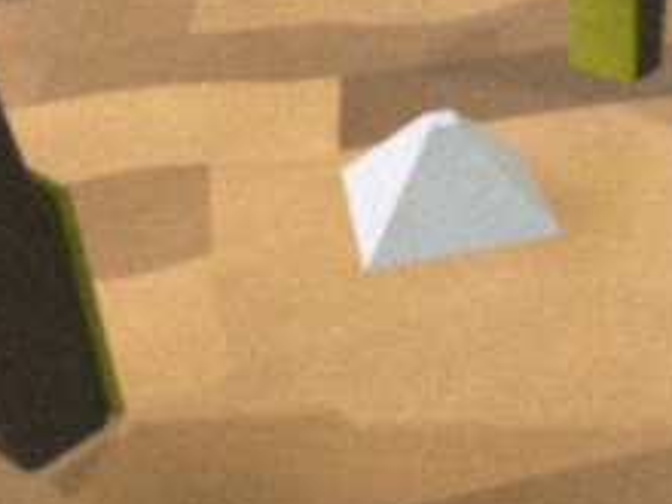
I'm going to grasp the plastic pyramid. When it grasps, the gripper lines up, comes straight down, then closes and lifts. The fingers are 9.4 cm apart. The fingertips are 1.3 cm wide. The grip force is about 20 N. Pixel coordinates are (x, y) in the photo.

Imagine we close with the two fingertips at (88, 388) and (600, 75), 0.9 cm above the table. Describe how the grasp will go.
It slips out of the fingers as they lift.
